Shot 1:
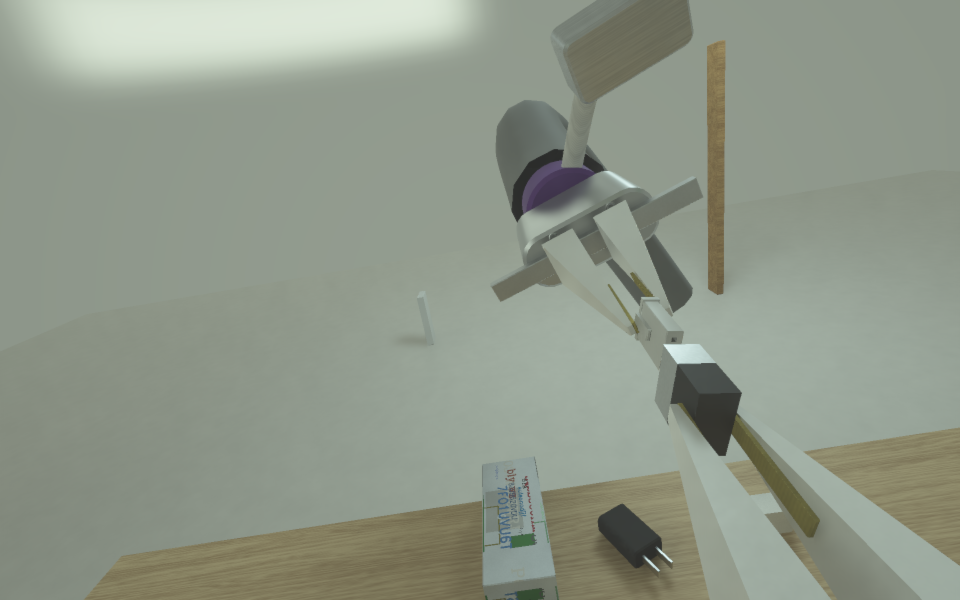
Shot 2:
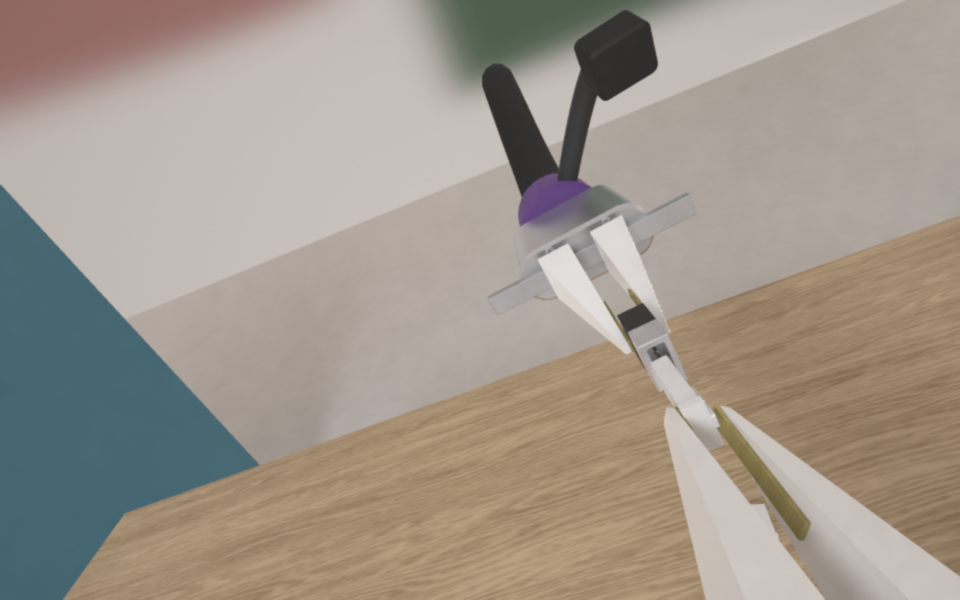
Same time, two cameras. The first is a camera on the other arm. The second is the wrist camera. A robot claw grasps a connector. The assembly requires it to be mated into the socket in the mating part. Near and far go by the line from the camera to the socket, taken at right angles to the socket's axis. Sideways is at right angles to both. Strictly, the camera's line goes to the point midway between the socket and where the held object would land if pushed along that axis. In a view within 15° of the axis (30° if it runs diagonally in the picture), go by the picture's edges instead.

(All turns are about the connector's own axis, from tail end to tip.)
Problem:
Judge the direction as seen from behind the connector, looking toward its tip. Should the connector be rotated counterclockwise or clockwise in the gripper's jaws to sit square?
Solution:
clockwise
